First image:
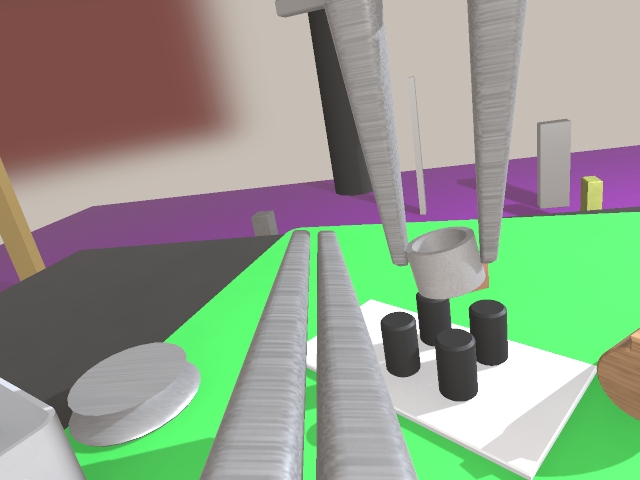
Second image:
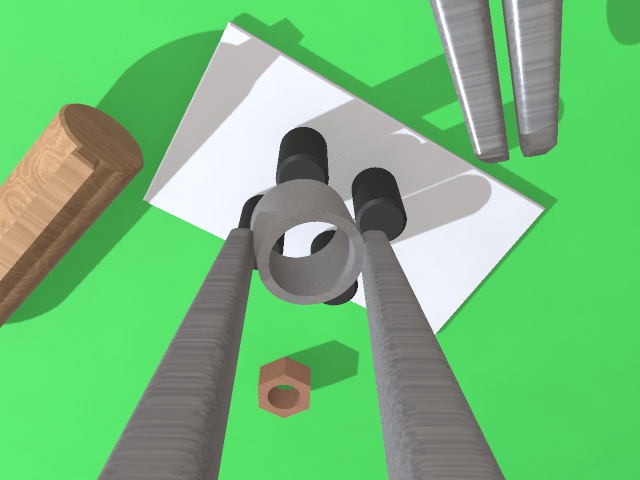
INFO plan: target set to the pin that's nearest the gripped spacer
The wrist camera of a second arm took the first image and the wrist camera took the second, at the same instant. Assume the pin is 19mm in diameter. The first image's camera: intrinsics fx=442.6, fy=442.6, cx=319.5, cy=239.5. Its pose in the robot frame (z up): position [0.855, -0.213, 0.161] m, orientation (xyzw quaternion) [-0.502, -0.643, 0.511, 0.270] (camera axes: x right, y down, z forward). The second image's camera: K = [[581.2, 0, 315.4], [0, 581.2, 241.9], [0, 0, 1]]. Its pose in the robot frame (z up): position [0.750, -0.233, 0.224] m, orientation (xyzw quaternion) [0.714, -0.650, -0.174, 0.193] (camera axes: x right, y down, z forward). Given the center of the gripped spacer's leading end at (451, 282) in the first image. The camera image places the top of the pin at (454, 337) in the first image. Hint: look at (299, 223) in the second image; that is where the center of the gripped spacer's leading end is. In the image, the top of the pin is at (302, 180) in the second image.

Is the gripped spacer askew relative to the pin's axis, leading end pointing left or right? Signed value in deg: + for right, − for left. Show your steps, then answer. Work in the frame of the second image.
Leading end at (299, 223)
20 mm back along its center line: (311, 257)
If it were straight, that would be at (298, 257)
The difference has a component of 12.8 px right
At about 3.52 px/mm, that's 12.8 / 3.52 = 3.6 mm
Its tail end leans asin(3.6 / 20) = 10° that way, so its leading end points left
Answer: -10

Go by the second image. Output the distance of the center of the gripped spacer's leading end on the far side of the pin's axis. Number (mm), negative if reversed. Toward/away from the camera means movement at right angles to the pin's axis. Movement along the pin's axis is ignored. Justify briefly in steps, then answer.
The second image: leading end at (299, 223), pin at (302, 180)
The first image: leading end at (451, 282), pin at (454, 337)
Let g be the gap along the axis, d the offset away from the second image's camera, and s the offset to the right in the second image
s ≈ -0.2 mm
In the second image it looks 13.5 mm out along the axis: 0.41 g + 0.91 d = 13.5
In the first image it looks 24.9 mm out along the axis: 0.84 g + 0.55 d + 0.05 s = 24.9
Solving: g = 28.3 mm, d = 2.1 mm
Answer: 2.1
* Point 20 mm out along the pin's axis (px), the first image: (451, 300)
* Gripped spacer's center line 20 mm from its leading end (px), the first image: (439, 243)
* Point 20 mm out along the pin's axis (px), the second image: (301, 205)
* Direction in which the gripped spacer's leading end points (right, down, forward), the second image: [-0.18, -0.50, 0.85]
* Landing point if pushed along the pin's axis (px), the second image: (301, 185)
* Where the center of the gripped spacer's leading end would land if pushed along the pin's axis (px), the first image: (454, 335)
